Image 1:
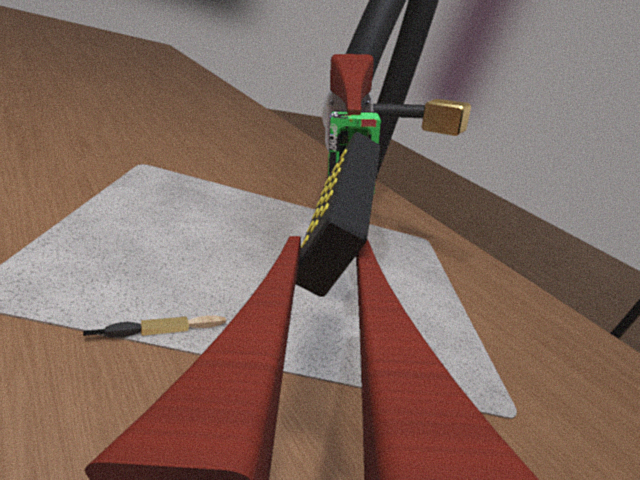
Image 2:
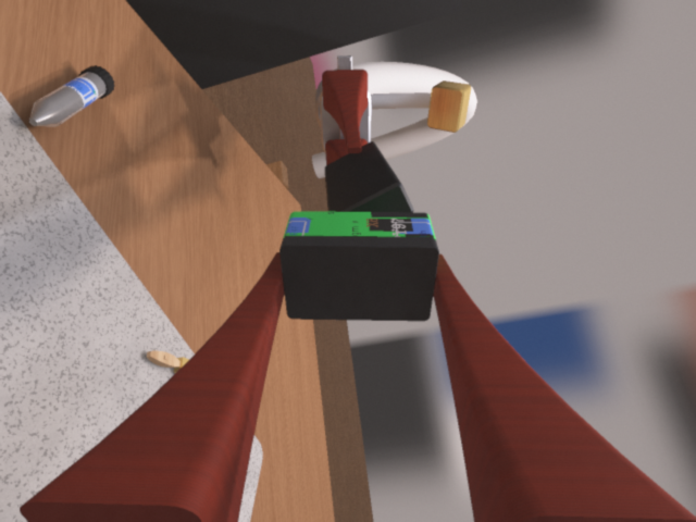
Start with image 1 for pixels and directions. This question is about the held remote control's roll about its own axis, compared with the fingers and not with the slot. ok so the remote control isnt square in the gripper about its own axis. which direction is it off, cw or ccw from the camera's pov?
cw
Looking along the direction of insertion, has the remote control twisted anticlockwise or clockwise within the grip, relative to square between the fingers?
clockwise
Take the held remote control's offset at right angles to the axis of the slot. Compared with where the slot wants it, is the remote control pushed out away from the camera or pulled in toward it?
Pulled in
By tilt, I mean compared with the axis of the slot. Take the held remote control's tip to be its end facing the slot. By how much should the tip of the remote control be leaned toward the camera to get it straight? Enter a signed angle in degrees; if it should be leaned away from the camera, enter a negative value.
-4.5°
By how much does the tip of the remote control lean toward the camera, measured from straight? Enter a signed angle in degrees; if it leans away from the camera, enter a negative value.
4.5°
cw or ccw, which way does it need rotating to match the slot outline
ccw
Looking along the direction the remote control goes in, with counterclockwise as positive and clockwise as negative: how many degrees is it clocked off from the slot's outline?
-27.0°
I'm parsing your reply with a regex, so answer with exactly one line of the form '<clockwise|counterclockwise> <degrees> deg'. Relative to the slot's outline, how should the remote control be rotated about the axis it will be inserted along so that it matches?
counterclockwise 27.0 deg
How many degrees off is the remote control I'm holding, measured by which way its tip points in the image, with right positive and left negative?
8.5°
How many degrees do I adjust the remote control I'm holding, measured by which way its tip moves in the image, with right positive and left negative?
-8.5°
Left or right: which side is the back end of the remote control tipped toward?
Left
